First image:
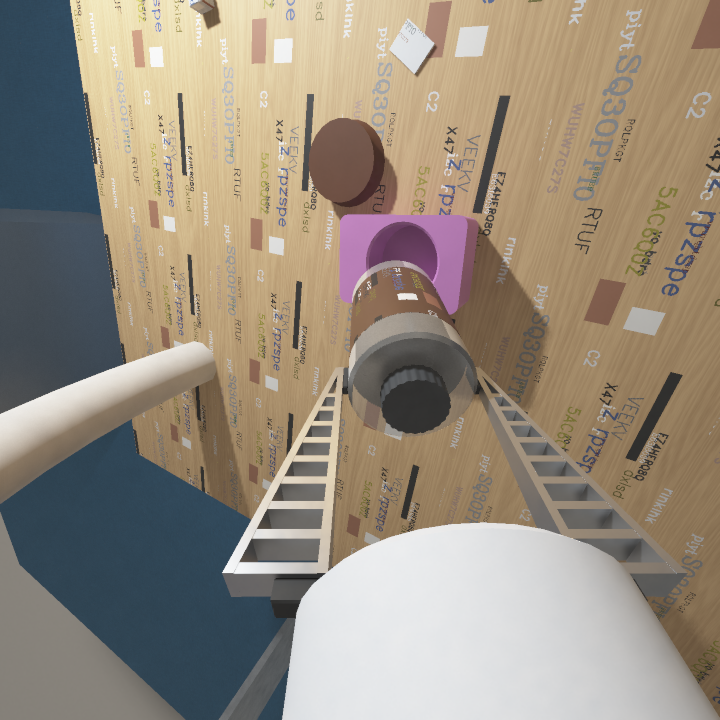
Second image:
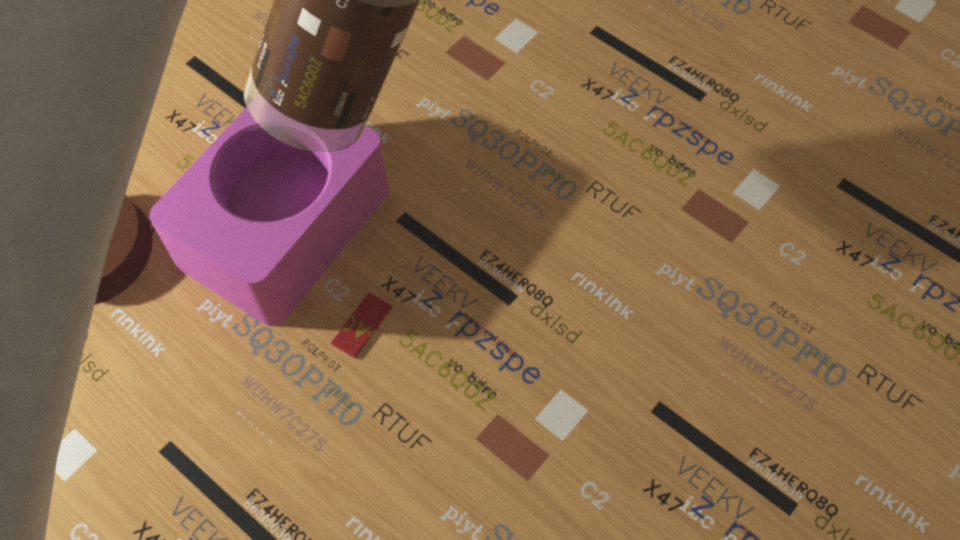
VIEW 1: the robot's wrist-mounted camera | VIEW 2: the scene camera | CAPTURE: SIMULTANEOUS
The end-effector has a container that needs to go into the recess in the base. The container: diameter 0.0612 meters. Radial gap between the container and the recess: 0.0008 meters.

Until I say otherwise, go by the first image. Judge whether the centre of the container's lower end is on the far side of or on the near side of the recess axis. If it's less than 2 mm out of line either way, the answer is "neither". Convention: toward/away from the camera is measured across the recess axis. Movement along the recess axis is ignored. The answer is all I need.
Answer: Near side

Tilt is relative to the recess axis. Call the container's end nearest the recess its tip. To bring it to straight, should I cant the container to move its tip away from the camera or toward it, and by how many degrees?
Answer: Tip toward the camera, 21.4°

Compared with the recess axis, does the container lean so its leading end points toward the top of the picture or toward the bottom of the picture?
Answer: Up

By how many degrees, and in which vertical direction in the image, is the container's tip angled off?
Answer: 19.9° up

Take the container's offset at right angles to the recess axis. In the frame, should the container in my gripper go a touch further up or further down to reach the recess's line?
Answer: up

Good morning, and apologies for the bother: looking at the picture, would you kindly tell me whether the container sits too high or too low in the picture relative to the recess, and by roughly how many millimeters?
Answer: Too low, by 26.4 mm
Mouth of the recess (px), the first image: (400, 263)
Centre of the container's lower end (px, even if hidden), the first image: (393, 301)
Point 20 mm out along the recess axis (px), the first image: (392, 265)
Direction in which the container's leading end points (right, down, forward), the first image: [0.00, -0.52, 0.85]
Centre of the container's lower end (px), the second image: (304, 111)
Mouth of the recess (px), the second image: (270, 170)
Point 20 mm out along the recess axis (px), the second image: (263, 149)
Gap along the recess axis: 52.4 mm
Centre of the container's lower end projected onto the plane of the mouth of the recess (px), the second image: (320, 170)
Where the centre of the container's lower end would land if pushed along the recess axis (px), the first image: (415, 291)
